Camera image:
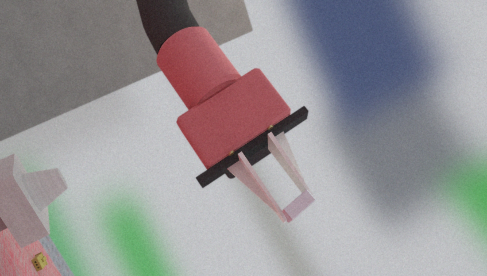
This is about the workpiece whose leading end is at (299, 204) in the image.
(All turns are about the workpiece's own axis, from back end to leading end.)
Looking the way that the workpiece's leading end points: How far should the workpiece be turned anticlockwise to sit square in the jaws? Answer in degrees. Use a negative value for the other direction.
6.1

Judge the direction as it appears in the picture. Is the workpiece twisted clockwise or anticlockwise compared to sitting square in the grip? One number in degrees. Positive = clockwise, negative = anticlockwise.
-6.1

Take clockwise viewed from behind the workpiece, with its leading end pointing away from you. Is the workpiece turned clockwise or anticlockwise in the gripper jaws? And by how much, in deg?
clockwise, 6.1 degrees
